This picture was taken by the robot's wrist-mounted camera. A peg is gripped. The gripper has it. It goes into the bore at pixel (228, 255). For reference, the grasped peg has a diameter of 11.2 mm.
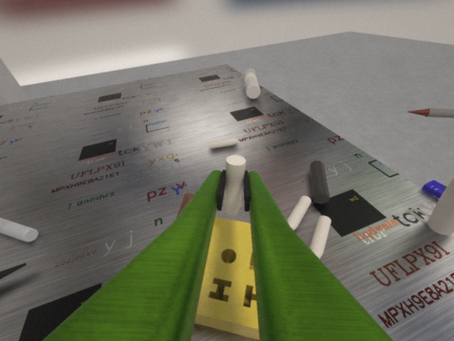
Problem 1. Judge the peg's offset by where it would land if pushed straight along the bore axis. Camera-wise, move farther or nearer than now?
Nearer

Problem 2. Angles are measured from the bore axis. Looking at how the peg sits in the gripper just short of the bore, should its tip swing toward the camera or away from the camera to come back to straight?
Its tip should swing 5° away from the camera.

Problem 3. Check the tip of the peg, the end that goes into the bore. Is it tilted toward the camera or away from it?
Toward the camera

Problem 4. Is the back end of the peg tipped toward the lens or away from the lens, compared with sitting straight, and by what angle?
Away from the lens, 5°

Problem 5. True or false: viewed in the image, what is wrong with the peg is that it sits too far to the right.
True

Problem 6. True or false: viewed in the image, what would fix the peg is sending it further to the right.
False

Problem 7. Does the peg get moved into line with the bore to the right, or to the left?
left

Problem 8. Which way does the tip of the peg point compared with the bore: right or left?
Left

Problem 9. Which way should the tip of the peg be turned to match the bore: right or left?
Right

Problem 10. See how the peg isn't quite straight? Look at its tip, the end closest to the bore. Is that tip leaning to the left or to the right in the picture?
Left
